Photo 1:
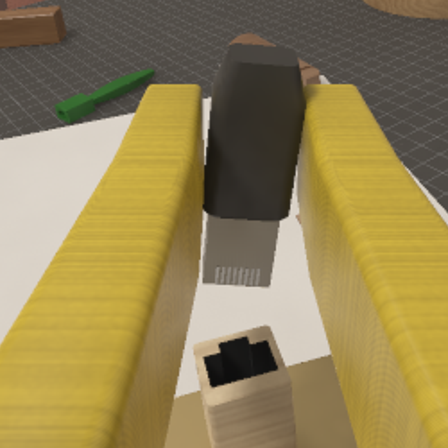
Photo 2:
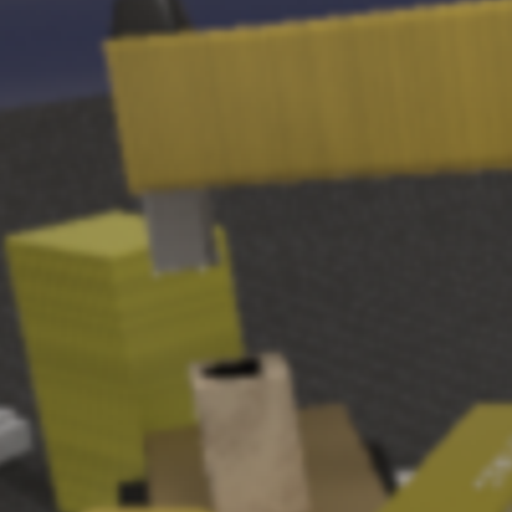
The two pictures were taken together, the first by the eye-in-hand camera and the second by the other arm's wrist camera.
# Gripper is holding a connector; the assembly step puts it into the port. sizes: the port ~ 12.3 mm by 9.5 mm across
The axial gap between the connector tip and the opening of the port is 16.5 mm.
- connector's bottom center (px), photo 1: (235, 274)
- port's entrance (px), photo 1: (240, 363)
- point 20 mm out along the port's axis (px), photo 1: (228, 277)
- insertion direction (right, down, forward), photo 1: [0.10, 0.89, 0.44]
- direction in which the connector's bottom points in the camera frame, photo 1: [-0.10, 0.91, 0.40]
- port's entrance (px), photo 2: (238, 369)
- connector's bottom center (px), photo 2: (193, 268)
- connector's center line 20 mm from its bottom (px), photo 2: (171, 138)
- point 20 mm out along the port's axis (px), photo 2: (218, 245)
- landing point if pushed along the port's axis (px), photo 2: (210, 370)
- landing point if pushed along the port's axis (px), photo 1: (244, 343)
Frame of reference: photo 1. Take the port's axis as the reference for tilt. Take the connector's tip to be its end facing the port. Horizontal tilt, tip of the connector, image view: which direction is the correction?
Right
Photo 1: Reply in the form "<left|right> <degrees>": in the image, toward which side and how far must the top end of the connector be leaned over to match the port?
left 12
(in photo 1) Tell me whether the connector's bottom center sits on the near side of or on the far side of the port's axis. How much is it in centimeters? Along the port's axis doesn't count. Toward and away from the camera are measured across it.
0.45 cm to the far side
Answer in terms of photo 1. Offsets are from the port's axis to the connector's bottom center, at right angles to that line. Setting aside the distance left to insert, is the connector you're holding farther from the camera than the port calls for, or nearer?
Farther
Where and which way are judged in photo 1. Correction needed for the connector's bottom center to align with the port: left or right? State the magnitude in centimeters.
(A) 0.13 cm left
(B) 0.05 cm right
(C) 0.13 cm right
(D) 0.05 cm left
A
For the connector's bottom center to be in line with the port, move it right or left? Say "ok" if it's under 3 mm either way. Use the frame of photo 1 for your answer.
ok
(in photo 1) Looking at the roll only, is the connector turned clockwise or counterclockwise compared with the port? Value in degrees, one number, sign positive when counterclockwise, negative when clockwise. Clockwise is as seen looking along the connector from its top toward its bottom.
-12
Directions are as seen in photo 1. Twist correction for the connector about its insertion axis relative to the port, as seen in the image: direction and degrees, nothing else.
counterclockwise 12°
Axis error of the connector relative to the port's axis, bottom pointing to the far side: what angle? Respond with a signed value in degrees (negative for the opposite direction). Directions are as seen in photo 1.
-1
